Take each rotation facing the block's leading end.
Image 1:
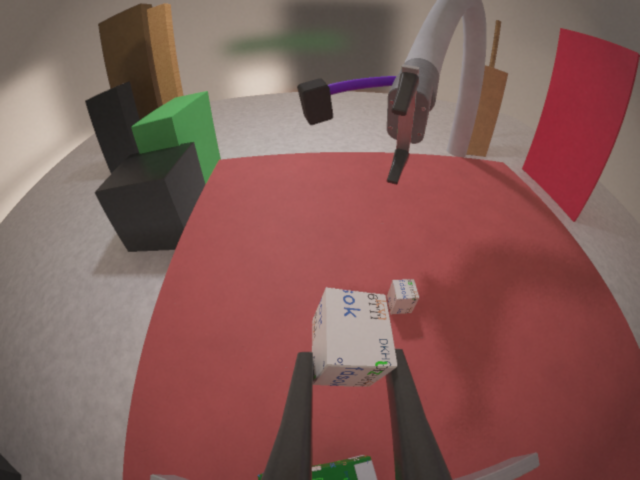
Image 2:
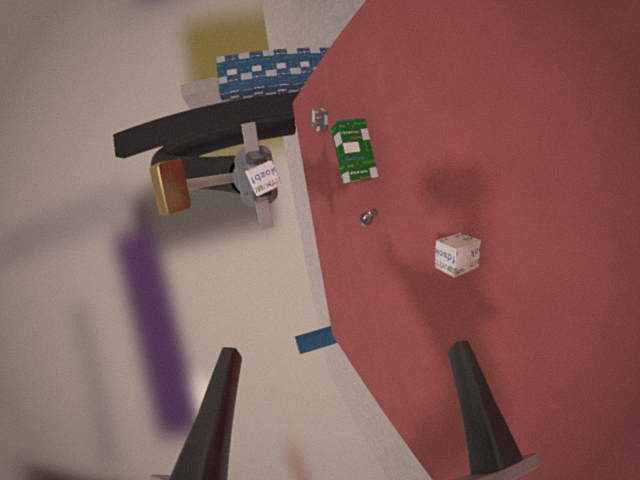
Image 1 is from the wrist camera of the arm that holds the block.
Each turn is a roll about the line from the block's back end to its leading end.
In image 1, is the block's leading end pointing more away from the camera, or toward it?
away
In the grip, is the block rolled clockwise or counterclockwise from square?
counterclockwise
